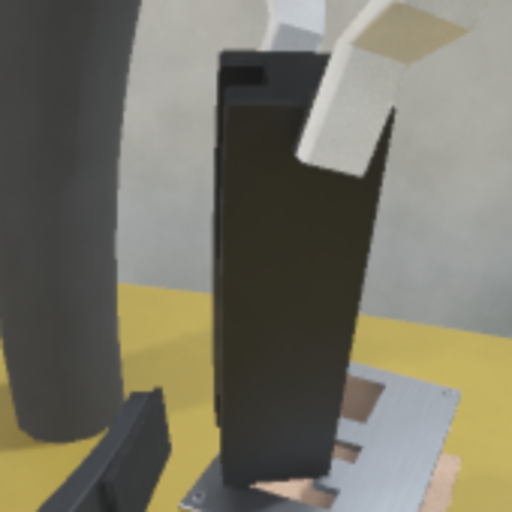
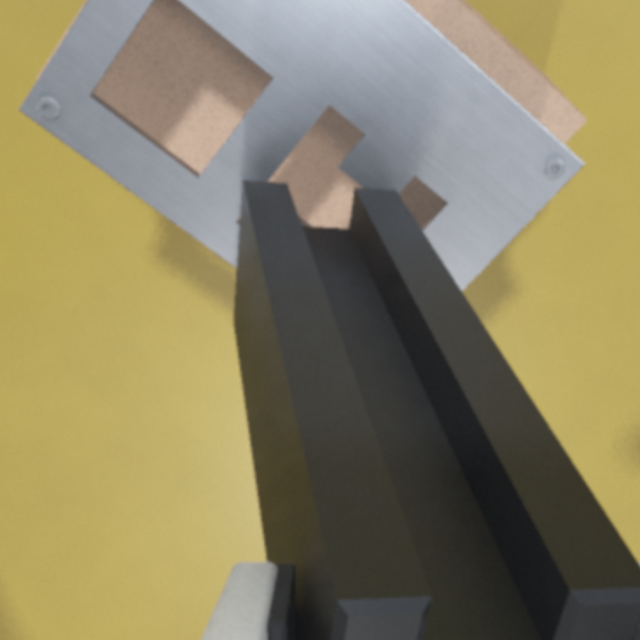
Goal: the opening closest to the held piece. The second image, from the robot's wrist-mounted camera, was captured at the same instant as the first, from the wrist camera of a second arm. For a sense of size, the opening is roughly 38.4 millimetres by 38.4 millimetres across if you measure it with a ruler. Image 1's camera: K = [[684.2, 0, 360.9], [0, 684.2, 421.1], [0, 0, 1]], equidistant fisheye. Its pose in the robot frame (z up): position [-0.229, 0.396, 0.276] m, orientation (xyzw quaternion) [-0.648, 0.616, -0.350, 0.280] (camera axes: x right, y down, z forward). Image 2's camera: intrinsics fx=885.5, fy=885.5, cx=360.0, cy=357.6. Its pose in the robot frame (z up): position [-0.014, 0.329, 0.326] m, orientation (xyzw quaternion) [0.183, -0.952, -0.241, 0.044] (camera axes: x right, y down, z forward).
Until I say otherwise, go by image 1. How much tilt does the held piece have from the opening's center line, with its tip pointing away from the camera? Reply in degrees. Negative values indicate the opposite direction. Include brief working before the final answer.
Tip at (269, 443)
50 mm back along its center line: (276, 342)
If it were straight, that would be at (273, 324)
The difference has a component of 15.0 px nearer to the camera
At about 1.55 px/mm, that's 15.0 / 1.55 = 9.7 mm
Its rear end leans asin(9.7 / 50) = 11° that way, so its tip points further from the camera
Answer: 11
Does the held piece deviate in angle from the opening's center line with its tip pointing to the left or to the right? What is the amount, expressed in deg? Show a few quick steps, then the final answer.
Tip at (269, 443)
50 mm back along its center line: (276, 342)
If it were straight, that would be at (273, 324)
The difference has a component of 3.9 px to the right
At about 3.1 px/mm, that's 3.9 / 3.1 = 1.3 mm
Its rear end leans asin(1.3 / 50) = 1° that way, so its tip points to the left
Answer: 1 deg left
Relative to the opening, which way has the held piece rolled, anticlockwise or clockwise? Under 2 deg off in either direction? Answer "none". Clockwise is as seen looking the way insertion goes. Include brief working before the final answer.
Across its tip, its midline runs from (221, 447) to (315, 439)
Matched to the opening, that would run from (226, 427) to (313, 459)
So it's rolled about 32° anticlockwise
Answer: Anticlockwise
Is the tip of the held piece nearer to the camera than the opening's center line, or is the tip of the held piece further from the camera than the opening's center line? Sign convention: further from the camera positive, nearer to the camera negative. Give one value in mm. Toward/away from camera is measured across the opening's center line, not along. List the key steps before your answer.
Image 1: tip at (269, 443), opening at (298, 462)
Image 2: tip at (312, 255), opening at (341, 212)
Let g be the gap along the axis, d the offset away from image 1's camera, and s the offset to the right in image 1
s ≈ -11.3 mm
In image 1 it looks 6.2 mm out along the axis: 0.76 g + 0.65 d + 0.02 s = 6.2
In image 2 it looks -6.6 mm across the axis (right is positive): -0.97 d + 0.25 s = -6.6
Solving: g = 5.1 mm, d = 3.9 mm
Answer: 3.9
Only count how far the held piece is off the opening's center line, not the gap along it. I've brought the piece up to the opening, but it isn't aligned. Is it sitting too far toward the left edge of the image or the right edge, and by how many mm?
The left edge, 11.3 mm
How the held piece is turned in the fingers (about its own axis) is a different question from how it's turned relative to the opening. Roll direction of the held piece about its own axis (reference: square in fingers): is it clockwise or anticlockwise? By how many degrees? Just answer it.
8 deg clockwise
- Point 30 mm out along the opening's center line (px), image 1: (303, 396)
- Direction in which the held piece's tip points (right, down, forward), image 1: [-0.14, 0.66, 0.74]
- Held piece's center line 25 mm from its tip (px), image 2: (327, 298)
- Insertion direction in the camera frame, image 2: [0.00, -0.48, 0.88]
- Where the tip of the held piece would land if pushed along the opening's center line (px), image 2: (313, 247)
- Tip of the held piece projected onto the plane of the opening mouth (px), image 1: (268, 453)
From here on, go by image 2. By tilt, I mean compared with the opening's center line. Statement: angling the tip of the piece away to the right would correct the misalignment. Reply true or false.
true
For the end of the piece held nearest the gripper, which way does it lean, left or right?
right
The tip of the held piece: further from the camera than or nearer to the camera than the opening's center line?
Further
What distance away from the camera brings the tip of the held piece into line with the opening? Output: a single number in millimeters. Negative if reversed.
-10.3
